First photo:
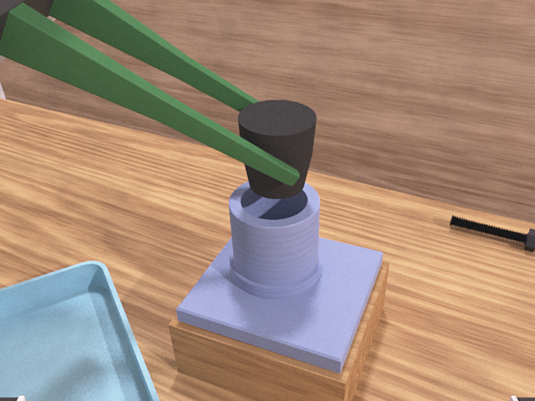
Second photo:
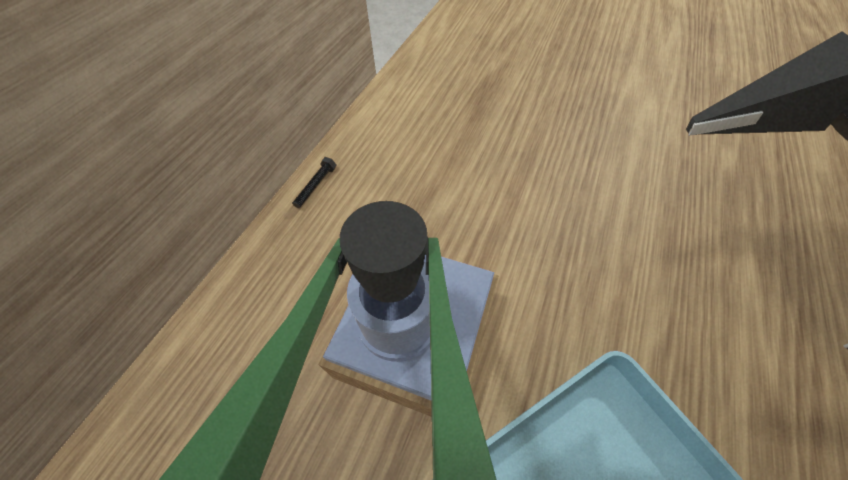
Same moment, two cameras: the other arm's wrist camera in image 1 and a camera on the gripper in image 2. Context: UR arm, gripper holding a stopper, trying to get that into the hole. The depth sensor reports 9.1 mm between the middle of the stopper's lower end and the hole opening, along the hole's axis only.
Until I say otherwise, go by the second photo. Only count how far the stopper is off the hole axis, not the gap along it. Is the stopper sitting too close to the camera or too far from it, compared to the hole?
Too far
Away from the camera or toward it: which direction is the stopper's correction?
Toward the camera.
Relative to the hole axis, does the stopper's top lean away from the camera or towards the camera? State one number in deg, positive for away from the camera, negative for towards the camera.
+1
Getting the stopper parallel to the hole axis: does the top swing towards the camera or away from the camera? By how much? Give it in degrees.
Towards, 1°
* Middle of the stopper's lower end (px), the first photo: (276, 183)
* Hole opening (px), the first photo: (274, 199)
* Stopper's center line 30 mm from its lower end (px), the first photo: (277, 123)
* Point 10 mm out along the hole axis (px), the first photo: (273, 181)
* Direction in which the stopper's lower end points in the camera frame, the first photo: [0.01, 0.81, 0.59]
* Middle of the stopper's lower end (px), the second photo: (390, 277)
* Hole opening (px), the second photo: (392, 288)
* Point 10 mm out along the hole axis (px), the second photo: (389, 279)
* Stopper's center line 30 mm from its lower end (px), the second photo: (384, 238)
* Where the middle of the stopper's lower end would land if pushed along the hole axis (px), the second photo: (392, 285)
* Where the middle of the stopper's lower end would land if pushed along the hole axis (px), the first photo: (277, 199)
